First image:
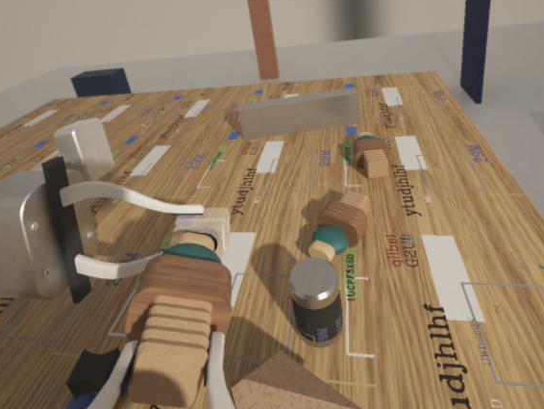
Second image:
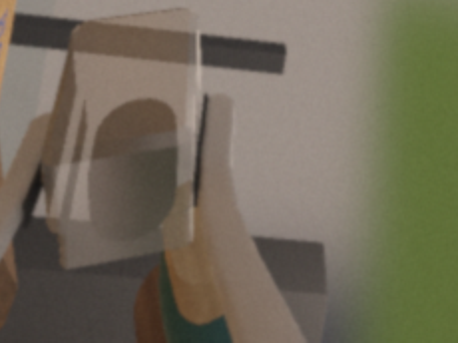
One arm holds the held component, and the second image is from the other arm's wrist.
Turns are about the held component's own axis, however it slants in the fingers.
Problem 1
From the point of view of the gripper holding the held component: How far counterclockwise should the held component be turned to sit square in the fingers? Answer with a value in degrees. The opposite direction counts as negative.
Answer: 16
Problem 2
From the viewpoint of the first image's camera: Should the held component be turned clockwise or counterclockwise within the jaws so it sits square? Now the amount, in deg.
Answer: 16° counterclockwise
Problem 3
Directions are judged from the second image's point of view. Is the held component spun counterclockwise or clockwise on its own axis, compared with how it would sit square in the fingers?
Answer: Counterclockwise
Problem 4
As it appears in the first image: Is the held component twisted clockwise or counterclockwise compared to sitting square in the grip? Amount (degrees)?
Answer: 16° clockwise
